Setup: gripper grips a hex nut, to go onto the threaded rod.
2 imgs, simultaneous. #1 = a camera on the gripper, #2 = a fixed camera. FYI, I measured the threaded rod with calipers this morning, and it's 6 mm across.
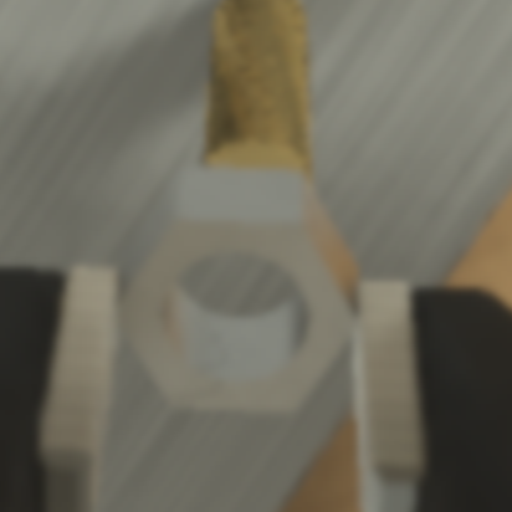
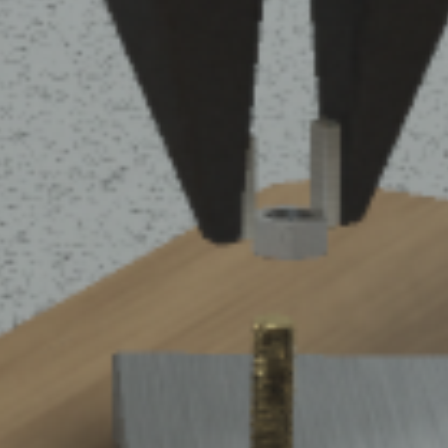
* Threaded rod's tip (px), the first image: x=256, y=193
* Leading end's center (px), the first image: x=239, y=256
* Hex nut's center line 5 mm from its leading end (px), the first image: x=235, y=315
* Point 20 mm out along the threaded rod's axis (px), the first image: x=251, y=406
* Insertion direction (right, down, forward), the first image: [0.03, -0.23, 0.97]
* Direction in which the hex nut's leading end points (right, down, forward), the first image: [0.05, -0.27, 0.96]
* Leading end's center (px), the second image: x=288, y=251
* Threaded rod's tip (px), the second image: x=274, y=320
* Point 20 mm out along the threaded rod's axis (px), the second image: x=277, y=179
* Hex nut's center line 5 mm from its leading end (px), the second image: x=288, y=215
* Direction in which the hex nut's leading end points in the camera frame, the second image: [0.02, 0.98, 0.18]
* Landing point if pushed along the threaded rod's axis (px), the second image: x=286, y=323
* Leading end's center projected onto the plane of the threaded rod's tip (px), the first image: x=242, y=160

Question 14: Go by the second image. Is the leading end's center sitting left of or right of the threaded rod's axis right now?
Right

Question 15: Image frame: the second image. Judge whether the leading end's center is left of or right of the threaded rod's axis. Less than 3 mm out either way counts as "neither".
neither

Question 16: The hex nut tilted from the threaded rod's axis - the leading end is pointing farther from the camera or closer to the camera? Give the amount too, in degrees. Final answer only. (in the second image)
Closer, 3°

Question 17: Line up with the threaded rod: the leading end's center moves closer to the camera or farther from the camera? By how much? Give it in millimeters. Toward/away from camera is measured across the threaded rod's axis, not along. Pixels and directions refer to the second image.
Farther, 1 mm

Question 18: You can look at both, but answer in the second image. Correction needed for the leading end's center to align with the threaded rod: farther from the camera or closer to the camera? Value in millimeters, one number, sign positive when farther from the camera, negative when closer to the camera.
1

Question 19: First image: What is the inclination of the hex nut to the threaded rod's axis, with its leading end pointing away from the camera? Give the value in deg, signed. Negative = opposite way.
-3

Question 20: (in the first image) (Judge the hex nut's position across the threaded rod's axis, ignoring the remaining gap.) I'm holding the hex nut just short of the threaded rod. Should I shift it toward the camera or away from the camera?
I should shift it away from the camera.

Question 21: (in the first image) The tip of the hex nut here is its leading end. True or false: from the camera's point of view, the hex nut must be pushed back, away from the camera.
True
